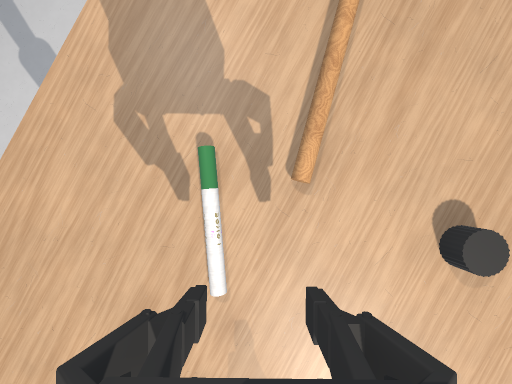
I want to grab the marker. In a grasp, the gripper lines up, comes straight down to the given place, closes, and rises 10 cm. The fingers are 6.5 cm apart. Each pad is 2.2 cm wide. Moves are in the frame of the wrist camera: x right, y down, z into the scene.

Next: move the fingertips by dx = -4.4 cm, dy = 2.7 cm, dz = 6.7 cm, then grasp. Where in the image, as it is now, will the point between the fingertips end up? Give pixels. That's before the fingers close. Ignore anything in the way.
(210, 297)

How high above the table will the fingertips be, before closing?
1.0 cm

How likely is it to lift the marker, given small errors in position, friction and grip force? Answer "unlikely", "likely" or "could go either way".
could go either way
